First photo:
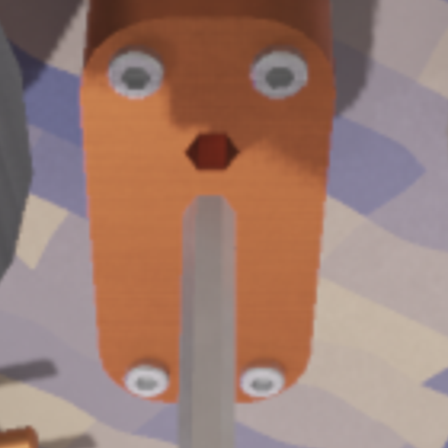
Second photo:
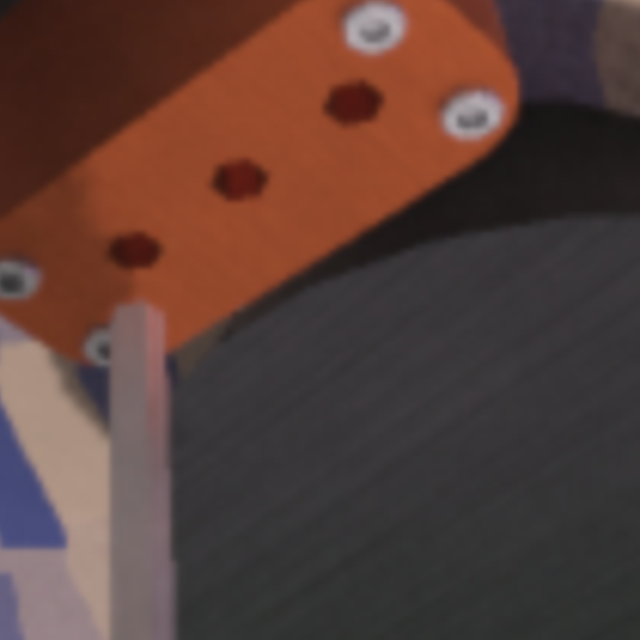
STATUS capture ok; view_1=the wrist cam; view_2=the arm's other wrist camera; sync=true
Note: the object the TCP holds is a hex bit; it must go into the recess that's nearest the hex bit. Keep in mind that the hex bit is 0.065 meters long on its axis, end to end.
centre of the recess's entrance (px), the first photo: [211, 152]
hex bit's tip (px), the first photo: [209, 210]
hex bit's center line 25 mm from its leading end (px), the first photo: [206, 410]
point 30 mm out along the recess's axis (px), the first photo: [209, 382]
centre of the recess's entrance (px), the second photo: [134, 251]
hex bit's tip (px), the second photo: [137, 317]
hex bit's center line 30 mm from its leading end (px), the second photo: [141, 604]
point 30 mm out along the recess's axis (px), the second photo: [139, 514]
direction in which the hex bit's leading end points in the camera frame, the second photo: [0.04, -0.66, 0.75]
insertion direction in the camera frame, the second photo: [0.04, -0.66, 0.75]
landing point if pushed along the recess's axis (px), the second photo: [135, 252]
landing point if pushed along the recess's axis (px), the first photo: [210, 152]
